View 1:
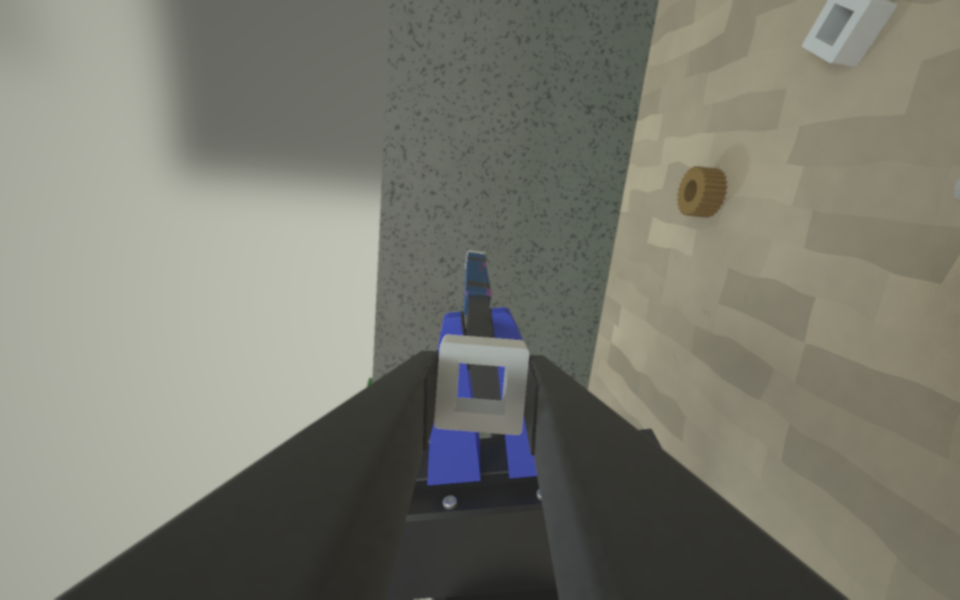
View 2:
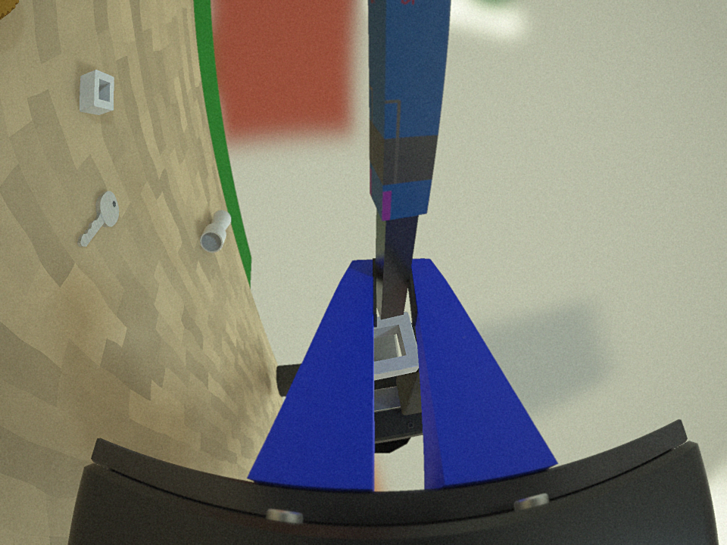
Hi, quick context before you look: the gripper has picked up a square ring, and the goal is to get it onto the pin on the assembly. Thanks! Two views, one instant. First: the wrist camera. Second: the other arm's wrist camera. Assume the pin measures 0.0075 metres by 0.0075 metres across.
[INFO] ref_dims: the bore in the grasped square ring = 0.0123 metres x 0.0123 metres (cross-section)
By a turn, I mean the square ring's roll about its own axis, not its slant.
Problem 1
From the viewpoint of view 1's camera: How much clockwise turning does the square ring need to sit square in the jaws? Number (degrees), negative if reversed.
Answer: -2

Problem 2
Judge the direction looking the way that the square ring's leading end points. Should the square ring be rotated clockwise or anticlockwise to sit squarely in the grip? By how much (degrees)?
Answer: anticlockwise, 2°

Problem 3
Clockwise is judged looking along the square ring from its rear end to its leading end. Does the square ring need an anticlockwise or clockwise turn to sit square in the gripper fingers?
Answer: anticlockwise
